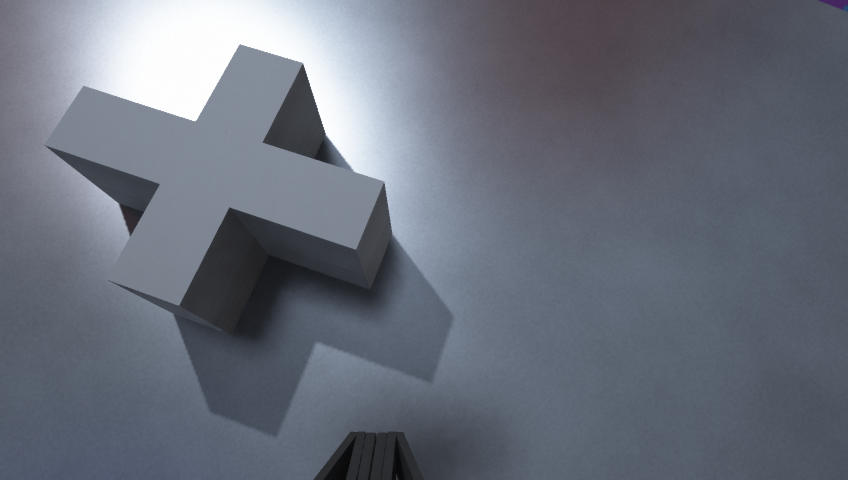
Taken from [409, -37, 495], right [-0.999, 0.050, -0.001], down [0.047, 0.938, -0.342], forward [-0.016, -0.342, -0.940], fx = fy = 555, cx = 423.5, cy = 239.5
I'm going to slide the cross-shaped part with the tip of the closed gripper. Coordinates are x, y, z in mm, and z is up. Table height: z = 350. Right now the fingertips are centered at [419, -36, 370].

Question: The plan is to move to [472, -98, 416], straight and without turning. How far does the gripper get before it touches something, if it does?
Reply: All the way

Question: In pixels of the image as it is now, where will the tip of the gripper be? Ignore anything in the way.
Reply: [37, 78]

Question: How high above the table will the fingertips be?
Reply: 66 mm

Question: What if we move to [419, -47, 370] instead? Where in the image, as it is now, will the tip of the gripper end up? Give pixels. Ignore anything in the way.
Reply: [376, 394]

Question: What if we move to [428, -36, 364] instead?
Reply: [342, 452]

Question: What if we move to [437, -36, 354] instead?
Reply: [310, 453]

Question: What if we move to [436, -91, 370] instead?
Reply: [303, 212]
